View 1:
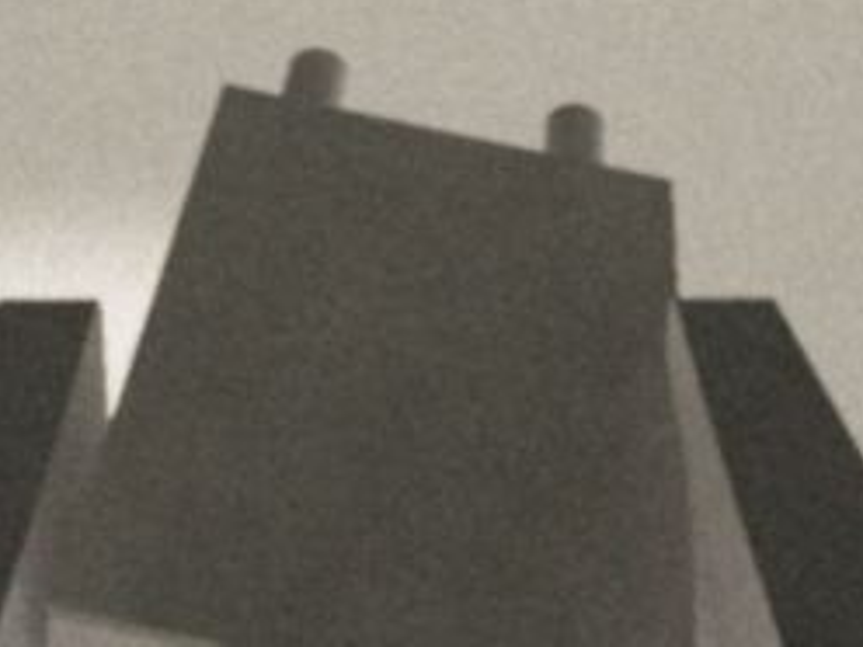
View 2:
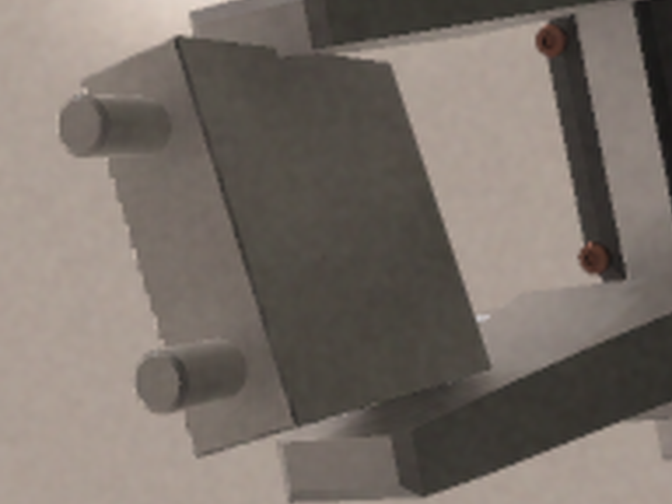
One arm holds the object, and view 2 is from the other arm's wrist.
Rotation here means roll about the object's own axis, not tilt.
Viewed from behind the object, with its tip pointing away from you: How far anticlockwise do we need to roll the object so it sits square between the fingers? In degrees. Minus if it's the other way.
10.1
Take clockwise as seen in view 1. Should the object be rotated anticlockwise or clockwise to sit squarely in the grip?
Anticlockwise
